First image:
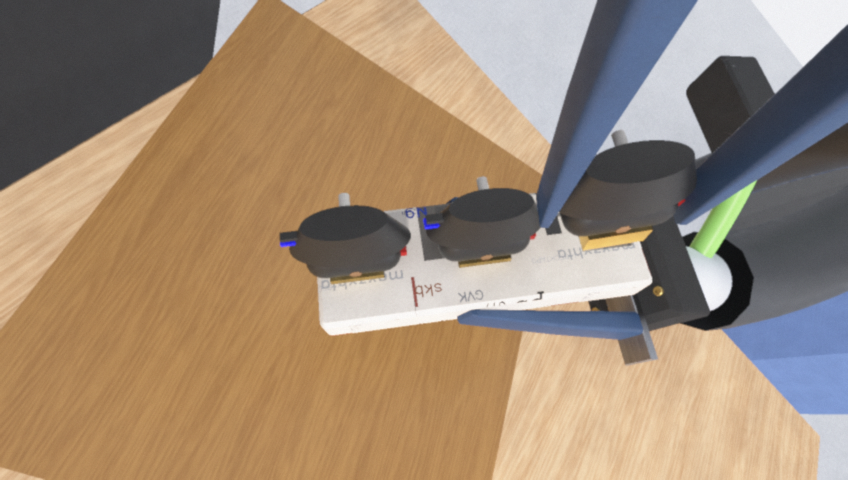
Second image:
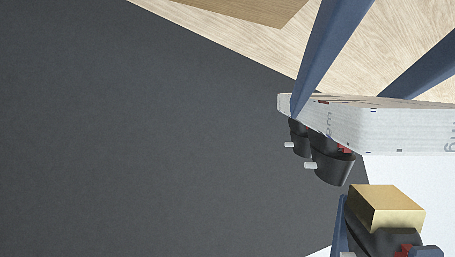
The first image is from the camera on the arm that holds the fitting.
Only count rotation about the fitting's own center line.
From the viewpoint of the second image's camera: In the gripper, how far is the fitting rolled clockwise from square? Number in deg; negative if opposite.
6

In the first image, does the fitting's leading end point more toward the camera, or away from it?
away

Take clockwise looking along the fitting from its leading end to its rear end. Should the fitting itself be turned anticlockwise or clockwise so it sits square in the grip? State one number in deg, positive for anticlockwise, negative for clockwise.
6

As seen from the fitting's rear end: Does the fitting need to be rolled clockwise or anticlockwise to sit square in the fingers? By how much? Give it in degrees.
clockwise, 6°

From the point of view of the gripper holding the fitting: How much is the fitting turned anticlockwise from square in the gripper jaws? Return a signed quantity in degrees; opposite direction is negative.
6
